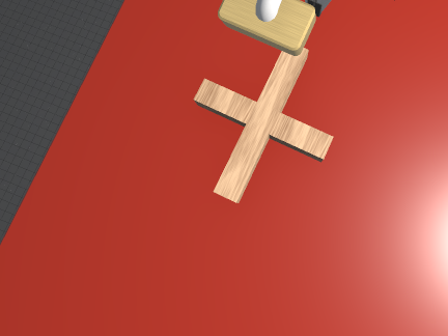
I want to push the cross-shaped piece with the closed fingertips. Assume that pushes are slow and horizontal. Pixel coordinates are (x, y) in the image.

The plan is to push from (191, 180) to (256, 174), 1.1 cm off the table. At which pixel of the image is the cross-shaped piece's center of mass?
(263, 120)

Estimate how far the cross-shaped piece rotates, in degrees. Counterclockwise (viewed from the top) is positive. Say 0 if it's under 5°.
25
